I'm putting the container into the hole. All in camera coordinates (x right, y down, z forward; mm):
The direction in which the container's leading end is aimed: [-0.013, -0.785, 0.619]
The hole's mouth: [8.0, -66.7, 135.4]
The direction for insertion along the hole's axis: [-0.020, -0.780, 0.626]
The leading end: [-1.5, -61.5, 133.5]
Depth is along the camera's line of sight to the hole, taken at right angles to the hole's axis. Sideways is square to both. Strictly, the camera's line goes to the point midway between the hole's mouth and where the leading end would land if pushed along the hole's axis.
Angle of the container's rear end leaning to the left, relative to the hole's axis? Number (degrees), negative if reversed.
0

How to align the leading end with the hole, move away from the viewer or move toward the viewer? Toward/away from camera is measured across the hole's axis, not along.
Toward

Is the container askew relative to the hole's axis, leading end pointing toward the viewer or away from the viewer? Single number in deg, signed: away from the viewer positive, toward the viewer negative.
0

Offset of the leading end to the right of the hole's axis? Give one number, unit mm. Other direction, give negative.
-9.7
